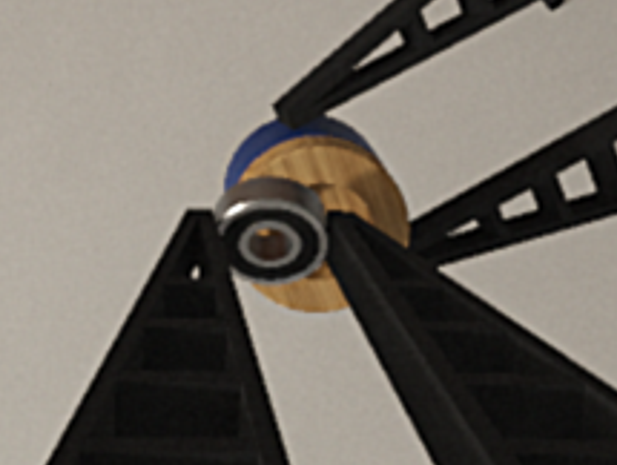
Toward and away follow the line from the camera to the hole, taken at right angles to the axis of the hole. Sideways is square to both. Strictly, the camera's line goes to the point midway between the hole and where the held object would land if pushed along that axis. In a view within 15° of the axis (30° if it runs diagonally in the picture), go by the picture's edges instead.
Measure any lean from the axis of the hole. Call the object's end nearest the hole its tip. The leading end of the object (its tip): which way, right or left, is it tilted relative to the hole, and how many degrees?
Right, 11°

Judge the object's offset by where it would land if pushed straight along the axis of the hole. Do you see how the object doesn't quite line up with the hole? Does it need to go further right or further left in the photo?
It needs to go further right.

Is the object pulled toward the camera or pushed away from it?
pulled

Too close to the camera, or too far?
Too close.

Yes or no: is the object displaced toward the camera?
Yes

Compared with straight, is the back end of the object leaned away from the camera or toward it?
Away from the camera
